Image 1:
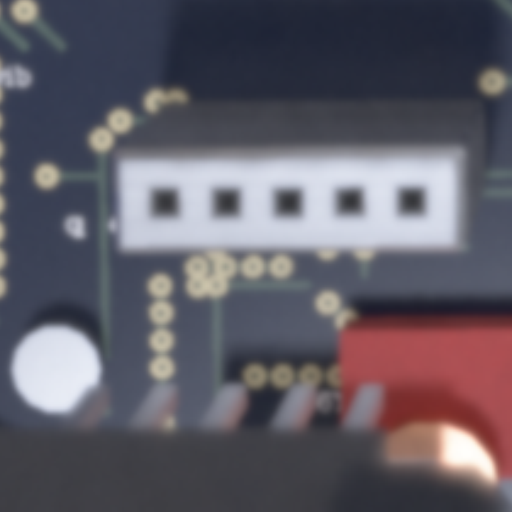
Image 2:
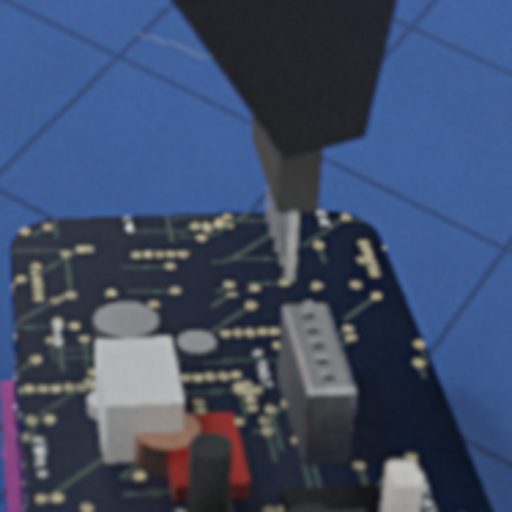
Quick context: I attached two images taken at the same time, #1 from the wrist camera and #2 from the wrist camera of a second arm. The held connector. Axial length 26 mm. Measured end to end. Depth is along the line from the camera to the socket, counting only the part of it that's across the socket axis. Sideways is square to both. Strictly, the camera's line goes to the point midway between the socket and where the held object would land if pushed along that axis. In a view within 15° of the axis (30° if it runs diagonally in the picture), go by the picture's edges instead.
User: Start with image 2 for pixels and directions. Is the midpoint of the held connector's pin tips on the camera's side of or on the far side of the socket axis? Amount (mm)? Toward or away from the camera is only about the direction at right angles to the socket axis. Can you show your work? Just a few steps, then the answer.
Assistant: Image 2: tip at (279, 249), socket at (318, 344)
Image 1: tip at (235, 395), socket at (287, 202)
Let g be the gap along the axis, d the offset away from image 2's camera, and s the offset to the right in image 2
s ≈ -4.1 mm
In image 2 it looks 8.0 mm out along the axis: 0.84 g + 0.55 d + 0.01 s = 8.0
In image 1 it looks 2.2 mm across the axis (right is positive): -0.94 d - 0.35 s = 2.2
Solving: g = 10.1 mm, d = -0.8 mm
Answer: 0.8 mm to the camera's side
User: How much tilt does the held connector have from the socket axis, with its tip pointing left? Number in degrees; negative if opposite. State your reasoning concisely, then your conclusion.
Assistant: Tip at (279, 249)
10 mm back along its center line: (285, 145)
If it were straight, that would be at (286, 146)
The difference has a component of 0.9 px left
At about 11.87 px/mm, that's 0.9 / 11.87 = 0.1 mm
Its back end leans asin(0.1 / 10) = 1° that way, so its tip points right
Answer: -1
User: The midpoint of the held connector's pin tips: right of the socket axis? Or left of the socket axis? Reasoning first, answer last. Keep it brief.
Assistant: Tip at (279, 249), socket at (318, 344)
Gap along the axis ≈ 10.2 mm
Pushed straight in, it lands at (272, 345)
Its miss has a component of 45.7 px left
Scale that way ≈ 11.03 px/mm
Offset = 45.7 / 11.03 = 4.1 mm
Answer: Left
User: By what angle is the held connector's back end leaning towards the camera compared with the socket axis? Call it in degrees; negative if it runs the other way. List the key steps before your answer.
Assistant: If it were straight, the held connector would be seen about 60° from end-on
It's seen about 61° from end-on
Its back end leans 61 - 60 = 1° away from the camera, so its tip points towards the camera
Answer: -1
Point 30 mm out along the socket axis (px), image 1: (91, 510)
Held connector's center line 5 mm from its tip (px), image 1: (202, 450)
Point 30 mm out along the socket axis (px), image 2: (345, 37)
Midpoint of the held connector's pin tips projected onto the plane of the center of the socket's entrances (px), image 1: (286, 303)
